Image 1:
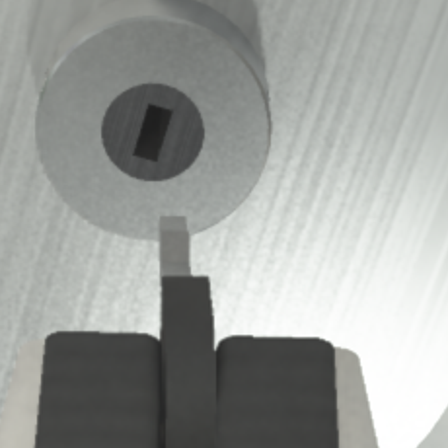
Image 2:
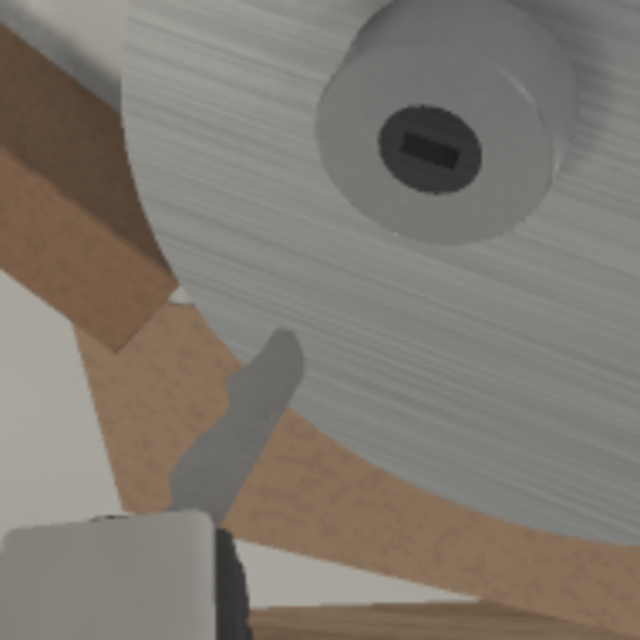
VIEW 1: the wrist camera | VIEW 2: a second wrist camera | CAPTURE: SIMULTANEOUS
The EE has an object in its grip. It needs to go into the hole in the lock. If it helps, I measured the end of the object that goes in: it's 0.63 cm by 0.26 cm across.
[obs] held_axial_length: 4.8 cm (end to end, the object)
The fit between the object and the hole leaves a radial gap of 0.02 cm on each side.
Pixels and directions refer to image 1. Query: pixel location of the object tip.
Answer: (172, 225)

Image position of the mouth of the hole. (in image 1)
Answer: (152, 132)

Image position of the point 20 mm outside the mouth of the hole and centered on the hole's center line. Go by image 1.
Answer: (147, 193)

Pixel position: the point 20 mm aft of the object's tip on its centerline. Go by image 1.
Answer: (178, 311)

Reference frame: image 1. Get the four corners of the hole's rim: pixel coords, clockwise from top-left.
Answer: (148, 103), (173, 110), (157, 162), (132, 155)

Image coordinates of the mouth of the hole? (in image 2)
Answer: (429, 150)

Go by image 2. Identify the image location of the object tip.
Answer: (286, 339)

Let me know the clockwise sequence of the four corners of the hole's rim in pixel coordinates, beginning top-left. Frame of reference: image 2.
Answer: (404, 131), (460, 150), (454, 170), (398, 151)

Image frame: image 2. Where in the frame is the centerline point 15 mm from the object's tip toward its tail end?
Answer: (229, 437)

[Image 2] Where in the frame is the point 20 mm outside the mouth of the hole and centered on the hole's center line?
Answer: (370, 262)

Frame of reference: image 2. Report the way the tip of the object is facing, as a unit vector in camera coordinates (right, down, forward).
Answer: [0.45, -0.71, 0.55]

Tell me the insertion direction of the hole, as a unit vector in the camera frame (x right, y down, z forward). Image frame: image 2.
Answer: [0.44, -0.74, 0.51]

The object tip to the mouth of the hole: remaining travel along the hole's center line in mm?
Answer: 36 mm

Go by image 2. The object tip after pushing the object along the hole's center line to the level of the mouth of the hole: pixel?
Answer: (402, 126)

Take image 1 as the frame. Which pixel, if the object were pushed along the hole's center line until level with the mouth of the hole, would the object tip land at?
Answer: (178, 109)

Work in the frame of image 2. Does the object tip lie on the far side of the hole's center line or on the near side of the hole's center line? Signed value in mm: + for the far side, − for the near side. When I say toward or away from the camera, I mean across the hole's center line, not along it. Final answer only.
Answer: -1

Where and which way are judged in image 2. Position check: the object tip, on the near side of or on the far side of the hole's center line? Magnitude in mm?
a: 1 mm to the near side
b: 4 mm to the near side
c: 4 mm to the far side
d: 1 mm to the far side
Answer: a

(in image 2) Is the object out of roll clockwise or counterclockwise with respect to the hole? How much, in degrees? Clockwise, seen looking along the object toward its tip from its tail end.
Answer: 15° counterclockwise

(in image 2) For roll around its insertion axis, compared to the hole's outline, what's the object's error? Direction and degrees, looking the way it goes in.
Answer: Counterclockwise 15°

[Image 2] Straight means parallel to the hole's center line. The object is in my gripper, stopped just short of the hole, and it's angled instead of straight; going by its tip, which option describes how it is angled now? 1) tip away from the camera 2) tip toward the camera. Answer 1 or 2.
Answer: 1

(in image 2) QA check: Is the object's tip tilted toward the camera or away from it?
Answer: The tip is tilted 3° away from the camera.

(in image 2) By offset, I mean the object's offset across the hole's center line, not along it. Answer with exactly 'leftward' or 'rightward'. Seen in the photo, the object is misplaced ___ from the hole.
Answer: leftward
